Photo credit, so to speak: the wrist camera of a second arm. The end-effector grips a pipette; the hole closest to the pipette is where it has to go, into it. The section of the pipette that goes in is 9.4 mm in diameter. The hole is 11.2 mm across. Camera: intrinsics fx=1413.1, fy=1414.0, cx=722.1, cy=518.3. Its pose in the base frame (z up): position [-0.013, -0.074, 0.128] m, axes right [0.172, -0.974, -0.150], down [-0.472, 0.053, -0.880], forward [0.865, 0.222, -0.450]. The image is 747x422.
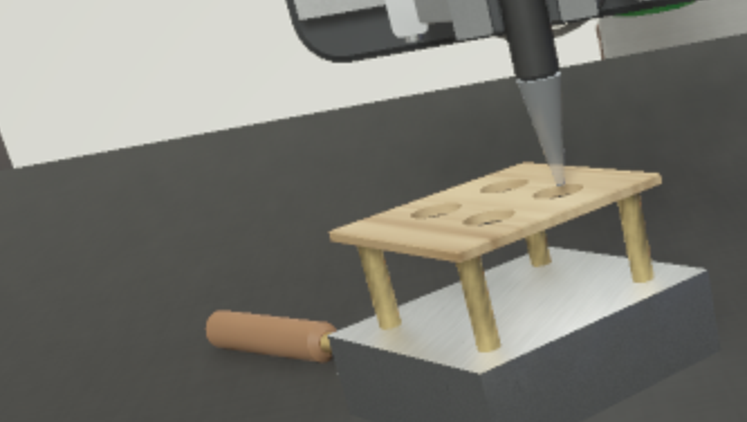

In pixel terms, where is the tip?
x=560, y=184
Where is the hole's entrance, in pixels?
x=558, y=191
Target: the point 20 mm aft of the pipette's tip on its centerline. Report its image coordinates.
x=541, y=90
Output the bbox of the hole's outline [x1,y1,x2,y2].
[532, 184, 583, 199]
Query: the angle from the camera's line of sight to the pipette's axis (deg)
77
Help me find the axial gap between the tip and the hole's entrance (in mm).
1
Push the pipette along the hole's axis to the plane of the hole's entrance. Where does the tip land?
x=561, y=190
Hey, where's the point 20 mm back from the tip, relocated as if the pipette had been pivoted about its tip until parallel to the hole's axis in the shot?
x=541, y=90
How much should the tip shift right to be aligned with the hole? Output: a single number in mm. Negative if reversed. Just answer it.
-1
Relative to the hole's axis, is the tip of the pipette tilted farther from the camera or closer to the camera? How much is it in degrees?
0°
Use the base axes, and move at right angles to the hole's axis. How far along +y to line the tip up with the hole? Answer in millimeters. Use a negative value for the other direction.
1
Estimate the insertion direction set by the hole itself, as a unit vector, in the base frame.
[0.00, 0.00, -1.00]
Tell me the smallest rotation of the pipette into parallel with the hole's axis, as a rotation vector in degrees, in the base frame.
[0, 0, 0]
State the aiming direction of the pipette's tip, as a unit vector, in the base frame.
[0.01, 0.00, -1.00]
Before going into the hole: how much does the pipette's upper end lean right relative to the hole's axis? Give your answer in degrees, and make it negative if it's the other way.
0
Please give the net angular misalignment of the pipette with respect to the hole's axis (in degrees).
0
